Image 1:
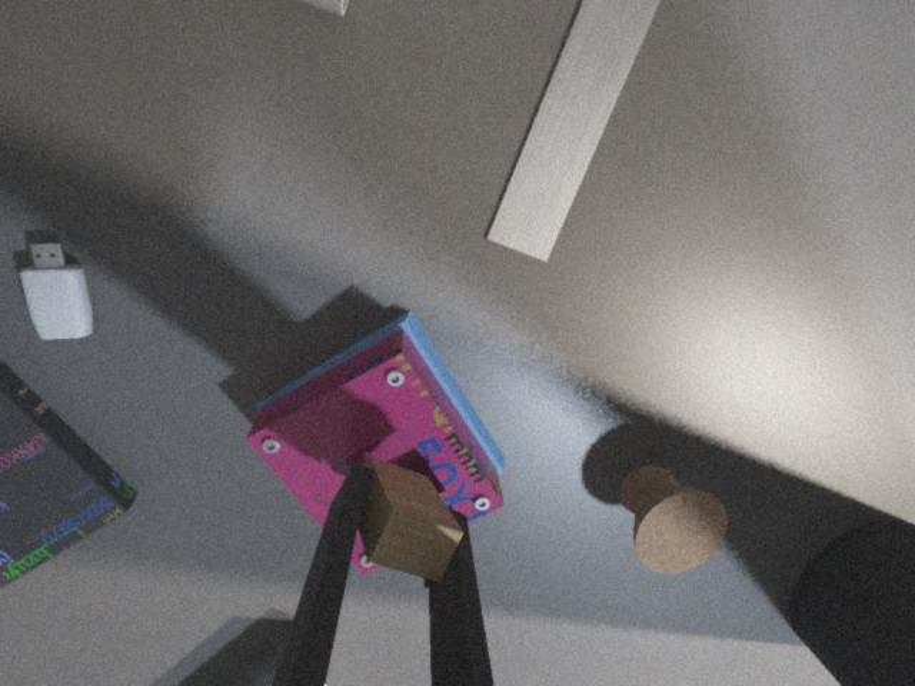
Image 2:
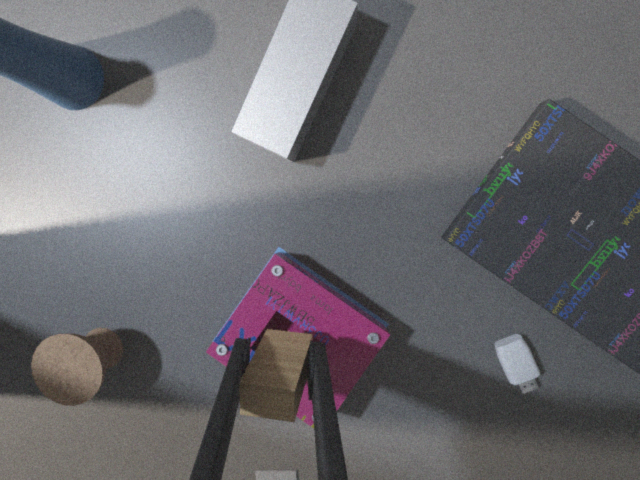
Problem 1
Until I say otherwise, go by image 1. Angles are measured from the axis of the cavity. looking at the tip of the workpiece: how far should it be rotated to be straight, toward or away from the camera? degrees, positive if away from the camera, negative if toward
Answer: -14°
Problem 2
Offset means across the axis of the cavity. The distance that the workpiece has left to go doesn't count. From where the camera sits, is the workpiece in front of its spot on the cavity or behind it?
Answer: behind
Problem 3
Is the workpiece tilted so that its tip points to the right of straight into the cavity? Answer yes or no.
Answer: no
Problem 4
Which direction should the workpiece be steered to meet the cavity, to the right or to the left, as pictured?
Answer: It should be steered to the right.
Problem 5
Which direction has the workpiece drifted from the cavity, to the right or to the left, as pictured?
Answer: It has drifted to the left.
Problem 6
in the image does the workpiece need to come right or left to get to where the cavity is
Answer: right
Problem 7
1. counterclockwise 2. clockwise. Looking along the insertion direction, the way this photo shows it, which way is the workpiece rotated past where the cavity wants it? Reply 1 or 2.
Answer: 1
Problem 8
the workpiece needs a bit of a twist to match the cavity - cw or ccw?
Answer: cw
